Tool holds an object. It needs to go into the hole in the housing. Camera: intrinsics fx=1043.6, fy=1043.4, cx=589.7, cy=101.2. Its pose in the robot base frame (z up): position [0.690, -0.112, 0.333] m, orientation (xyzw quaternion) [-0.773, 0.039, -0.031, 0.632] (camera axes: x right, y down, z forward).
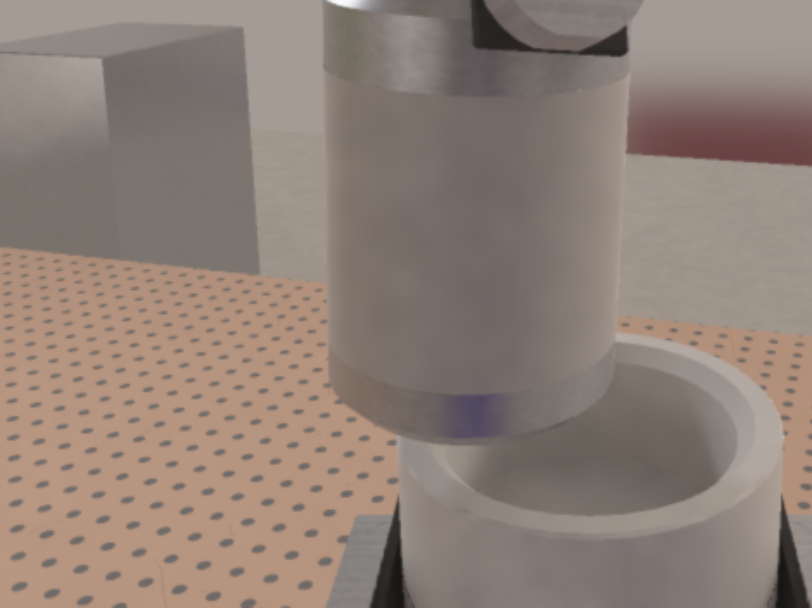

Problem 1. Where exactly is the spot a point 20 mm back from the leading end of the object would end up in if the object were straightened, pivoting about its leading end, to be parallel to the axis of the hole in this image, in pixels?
(467, 202)

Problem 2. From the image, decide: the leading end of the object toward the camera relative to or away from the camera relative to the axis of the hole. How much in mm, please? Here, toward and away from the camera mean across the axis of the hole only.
7.5 mm toward

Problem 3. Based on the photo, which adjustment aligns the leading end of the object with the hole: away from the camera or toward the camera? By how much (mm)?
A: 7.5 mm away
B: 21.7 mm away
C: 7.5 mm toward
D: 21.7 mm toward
A

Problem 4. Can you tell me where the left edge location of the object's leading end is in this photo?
(350, 378)

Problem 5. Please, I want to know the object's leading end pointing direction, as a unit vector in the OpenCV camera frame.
[-0.04, 0.97, 0.23]

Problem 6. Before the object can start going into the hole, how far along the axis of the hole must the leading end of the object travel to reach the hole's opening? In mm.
9.0 mm

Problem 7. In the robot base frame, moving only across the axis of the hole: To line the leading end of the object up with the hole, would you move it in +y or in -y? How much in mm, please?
6.9 mm +y

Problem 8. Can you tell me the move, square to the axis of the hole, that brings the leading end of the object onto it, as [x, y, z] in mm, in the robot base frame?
[13.4, 6.9, 0.3]

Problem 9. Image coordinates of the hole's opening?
(590, 414)

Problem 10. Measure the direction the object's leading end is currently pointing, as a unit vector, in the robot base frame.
[-0.04, 0.03, -1.00]

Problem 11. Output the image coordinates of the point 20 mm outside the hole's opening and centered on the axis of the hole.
(590, 254)

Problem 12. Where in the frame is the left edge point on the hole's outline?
(442, 419)

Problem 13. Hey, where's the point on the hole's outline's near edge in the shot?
(600, 503)

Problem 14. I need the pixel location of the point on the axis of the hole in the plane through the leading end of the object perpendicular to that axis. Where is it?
(590, 344)

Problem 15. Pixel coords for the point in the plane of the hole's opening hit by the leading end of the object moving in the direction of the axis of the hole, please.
(475, 454)

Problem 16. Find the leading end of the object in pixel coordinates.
(472, 379)
